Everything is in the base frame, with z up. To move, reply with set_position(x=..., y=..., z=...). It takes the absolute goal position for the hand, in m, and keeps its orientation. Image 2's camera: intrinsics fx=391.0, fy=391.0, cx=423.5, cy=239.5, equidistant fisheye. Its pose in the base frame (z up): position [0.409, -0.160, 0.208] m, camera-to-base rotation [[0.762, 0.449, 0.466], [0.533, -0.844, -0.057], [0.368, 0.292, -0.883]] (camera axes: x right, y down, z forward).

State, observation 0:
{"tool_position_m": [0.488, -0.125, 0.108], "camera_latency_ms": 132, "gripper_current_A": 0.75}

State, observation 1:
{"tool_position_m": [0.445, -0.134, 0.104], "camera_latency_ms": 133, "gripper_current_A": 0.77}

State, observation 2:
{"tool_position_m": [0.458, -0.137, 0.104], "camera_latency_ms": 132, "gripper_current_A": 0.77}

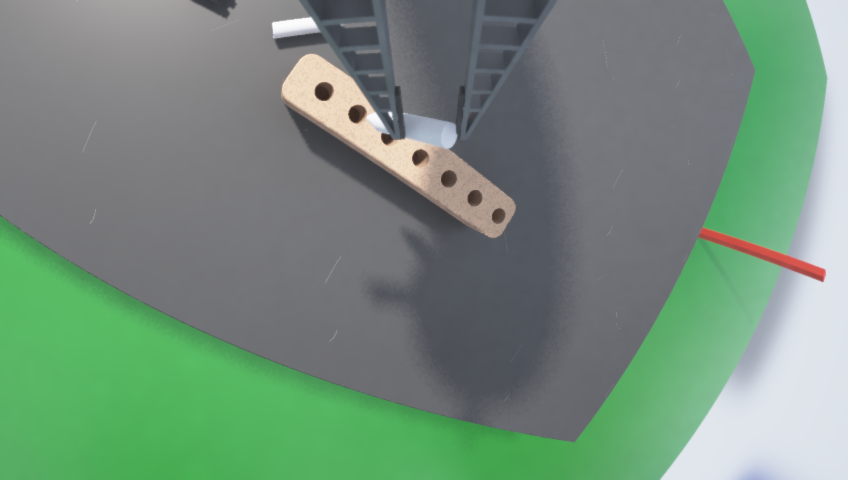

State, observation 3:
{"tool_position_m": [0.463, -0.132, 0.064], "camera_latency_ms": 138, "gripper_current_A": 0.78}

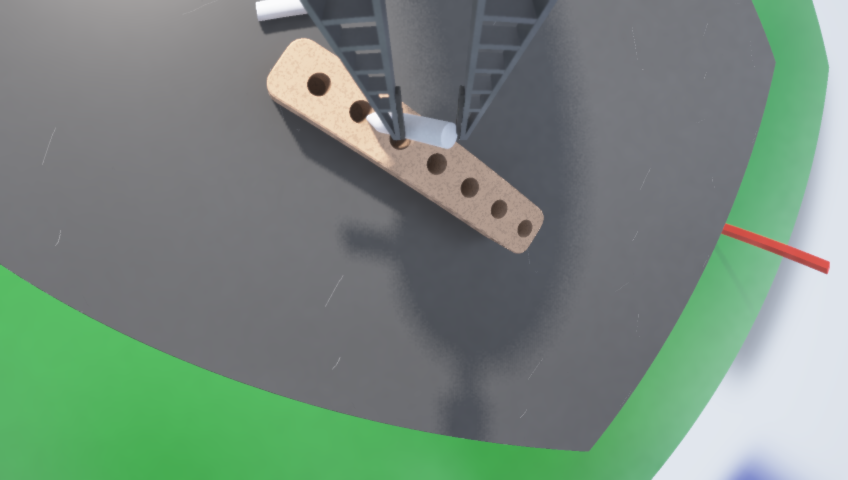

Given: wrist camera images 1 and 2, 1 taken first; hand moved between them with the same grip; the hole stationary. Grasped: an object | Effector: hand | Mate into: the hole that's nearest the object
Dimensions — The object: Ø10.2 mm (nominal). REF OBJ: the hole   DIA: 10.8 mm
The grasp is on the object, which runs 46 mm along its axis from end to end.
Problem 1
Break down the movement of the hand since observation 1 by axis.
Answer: [0.018, 0.002, -0.040]
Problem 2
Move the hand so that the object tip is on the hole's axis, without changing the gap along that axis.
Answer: set_position(x=0.459, y=-0.131, z=0.064)
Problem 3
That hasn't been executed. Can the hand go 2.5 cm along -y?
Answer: set_position(x=0.463, y=-0.157, z=0.064)
